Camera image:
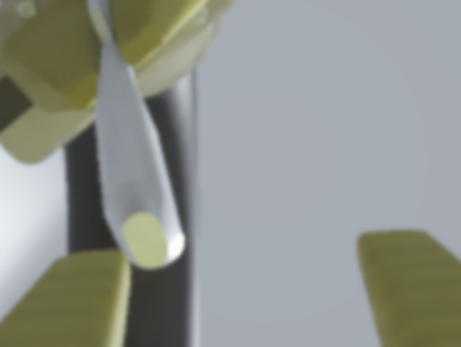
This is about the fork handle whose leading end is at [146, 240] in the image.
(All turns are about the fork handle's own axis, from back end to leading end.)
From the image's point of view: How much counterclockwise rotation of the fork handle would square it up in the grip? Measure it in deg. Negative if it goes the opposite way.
18
